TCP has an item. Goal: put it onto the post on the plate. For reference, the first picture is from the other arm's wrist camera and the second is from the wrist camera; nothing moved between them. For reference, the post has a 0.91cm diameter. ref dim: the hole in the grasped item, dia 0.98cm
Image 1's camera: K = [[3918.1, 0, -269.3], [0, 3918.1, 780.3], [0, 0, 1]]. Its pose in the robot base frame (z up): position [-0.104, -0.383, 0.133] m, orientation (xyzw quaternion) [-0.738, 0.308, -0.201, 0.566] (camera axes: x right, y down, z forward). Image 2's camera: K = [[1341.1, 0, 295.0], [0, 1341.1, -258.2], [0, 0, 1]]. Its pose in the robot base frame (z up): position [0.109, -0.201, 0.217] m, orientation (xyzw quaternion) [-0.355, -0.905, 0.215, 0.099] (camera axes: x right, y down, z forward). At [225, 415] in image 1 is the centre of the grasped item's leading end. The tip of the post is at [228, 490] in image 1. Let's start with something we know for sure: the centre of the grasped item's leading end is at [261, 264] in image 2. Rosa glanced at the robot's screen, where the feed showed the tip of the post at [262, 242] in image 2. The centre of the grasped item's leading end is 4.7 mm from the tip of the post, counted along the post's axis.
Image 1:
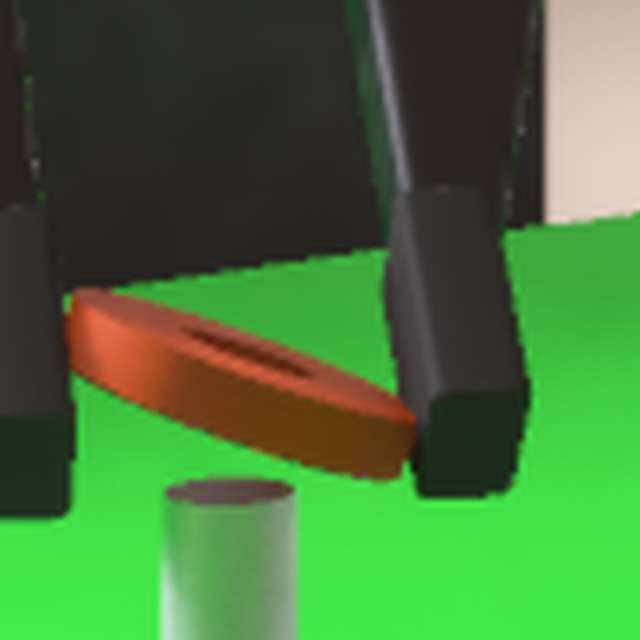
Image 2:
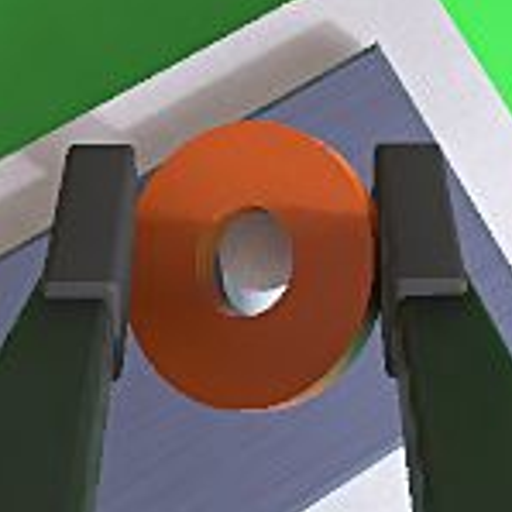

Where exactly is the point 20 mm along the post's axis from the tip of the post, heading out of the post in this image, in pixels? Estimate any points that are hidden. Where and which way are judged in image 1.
[223, 197]
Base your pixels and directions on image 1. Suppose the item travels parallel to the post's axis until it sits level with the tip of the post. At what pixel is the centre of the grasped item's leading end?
[226, 483]
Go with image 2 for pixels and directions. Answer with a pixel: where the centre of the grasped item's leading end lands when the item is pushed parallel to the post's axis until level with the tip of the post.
[261, 269]
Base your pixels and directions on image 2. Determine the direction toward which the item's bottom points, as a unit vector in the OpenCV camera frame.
[0.34, 0.42, 0.84]
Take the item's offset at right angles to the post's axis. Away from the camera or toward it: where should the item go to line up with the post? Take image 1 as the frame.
Toward it
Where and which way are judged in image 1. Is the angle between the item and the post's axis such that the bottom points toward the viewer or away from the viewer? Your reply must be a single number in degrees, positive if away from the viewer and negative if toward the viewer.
-3
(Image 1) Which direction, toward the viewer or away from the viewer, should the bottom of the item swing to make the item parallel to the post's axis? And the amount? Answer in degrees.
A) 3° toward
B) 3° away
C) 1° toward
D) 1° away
B
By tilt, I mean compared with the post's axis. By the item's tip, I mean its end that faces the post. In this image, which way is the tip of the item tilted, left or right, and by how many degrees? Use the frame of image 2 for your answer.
Right, 22 degrees
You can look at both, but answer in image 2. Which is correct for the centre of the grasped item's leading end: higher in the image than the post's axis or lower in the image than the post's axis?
Lower
